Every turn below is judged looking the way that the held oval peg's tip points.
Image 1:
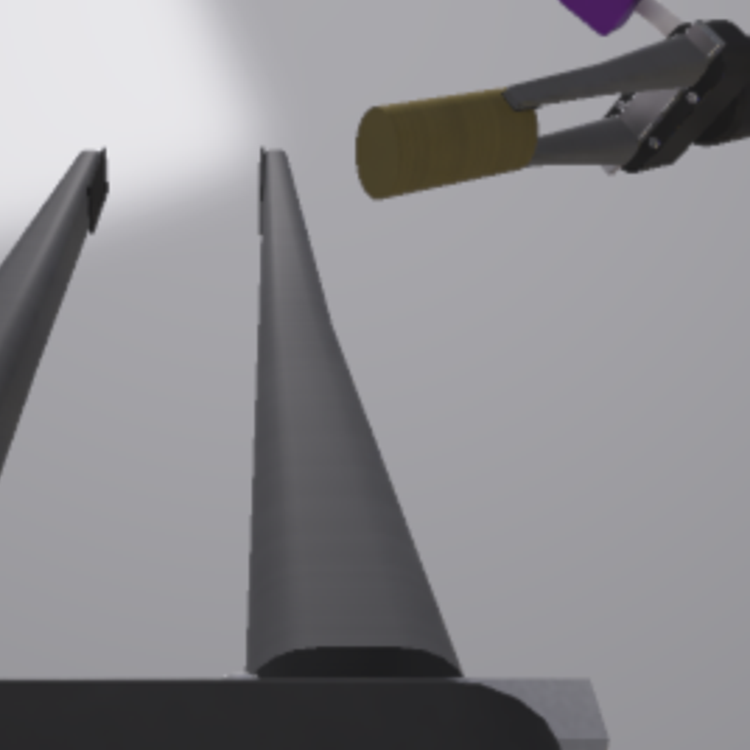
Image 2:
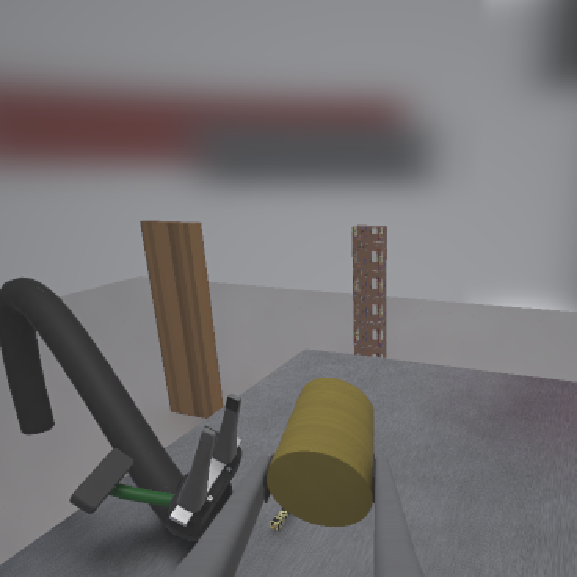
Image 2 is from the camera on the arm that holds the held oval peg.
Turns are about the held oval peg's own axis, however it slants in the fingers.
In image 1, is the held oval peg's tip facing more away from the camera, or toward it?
toward
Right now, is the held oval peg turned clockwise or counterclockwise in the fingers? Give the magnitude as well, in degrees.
clockwise, 26°
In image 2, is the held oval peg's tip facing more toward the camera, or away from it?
away
